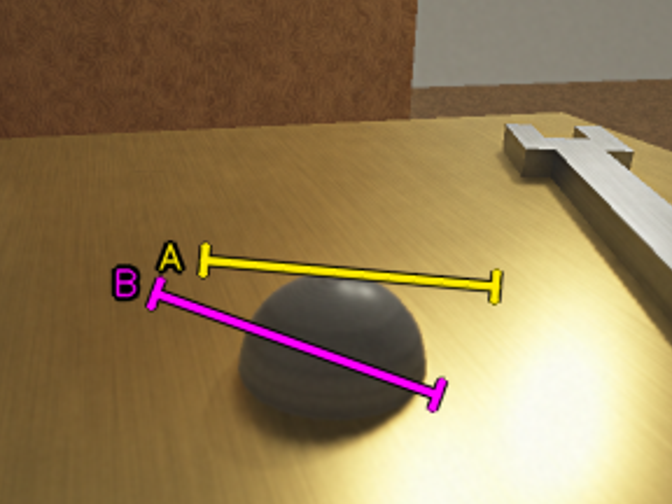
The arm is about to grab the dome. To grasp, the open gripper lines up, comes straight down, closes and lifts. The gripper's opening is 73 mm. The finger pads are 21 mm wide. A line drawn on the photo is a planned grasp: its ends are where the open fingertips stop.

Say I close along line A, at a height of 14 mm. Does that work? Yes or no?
No
